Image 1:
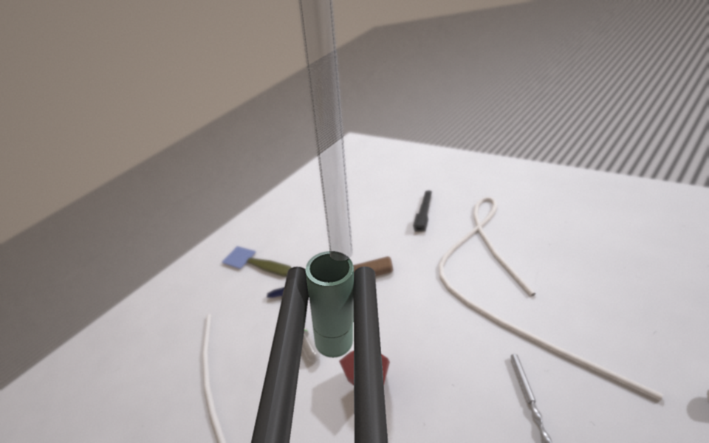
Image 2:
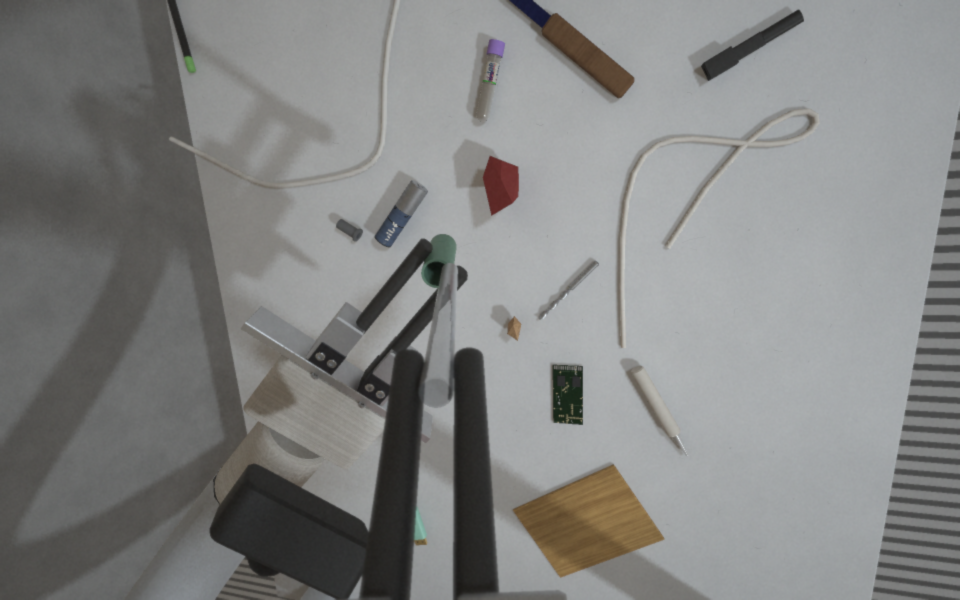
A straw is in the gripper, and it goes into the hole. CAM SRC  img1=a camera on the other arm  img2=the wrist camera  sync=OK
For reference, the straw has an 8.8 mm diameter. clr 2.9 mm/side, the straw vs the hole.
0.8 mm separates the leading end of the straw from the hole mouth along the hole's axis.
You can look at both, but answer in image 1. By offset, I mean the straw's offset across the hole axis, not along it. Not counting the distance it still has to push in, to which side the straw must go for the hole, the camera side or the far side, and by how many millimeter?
To the camera side, 6.1 mm.
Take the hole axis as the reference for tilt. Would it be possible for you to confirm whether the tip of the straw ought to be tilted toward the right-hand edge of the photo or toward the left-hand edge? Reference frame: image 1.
It ought to be tilted toward the left-hand edge.
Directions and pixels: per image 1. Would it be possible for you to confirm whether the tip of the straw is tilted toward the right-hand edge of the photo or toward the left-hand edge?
It is tilted toward the right-hand edge.
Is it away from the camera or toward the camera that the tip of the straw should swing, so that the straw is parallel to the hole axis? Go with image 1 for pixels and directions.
away
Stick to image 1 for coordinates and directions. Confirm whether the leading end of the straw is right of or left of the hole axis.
right
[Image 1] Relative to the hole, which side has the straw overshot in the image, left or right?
Right
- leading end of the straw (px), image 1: (341, 253)
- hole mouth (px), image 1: (329, 267)
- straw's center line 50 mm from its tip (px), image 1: (327, 118)
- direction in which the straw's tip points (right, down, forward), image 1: [0.07, 0.86, 0.50]
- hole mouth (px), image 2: (436, 273)
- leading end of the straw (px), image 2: (449, 270)
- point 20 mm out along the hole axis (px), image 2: (433, 288)
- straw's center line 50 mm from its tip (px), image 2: (447, 295)
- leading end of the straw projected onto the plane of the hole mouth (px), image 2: (449, 270)
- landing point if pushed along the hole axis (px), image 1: (341, 255)
